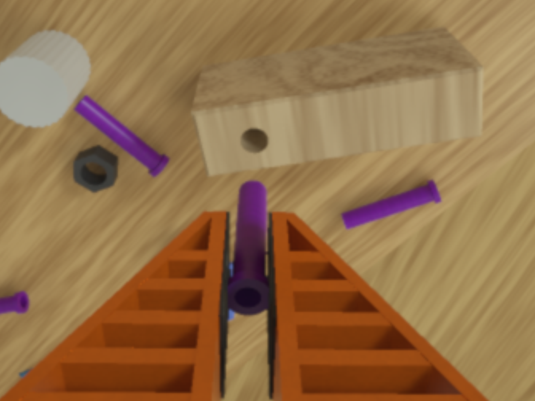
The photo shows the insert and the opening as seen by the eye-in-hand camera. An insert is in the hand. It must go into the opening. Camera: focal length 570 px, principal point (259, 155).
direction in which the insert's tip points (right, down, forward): [0.01, -0.48, 0.88]
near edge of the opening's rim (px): (254, 127)
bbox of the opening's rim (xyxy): [240, 127, 268, 153]
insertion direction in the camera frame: [0.00, -0.49, 0.87]
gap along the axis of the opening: 26.1 mm
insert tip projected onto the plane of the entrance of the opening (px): (253, 136)
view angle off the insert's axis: 32°
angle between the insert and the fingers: 1°

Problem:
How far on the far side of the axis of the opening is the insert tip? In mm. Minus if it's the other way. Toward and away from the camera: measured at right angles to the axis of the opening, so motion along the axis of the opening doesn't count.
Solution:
-1.2

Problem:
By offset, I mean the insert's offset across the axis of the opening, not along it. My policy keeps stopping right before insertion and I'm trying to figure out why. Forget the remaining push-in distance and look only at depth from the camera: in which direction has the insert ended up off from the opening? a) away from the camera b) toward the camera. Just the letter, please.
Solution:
b
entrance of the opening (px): (254, 140)
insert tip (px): (252, 192)
